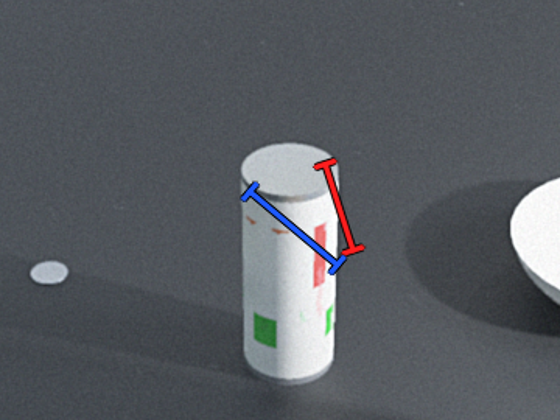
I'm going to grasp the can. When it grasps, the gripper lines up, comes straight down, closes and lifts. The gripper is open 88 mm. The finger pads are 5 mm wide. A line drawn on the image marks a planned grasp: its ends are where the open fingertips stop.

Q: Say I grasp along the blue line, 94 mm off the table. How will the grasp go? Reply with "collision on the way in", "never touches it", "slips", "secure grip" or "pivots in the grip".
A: secure grip
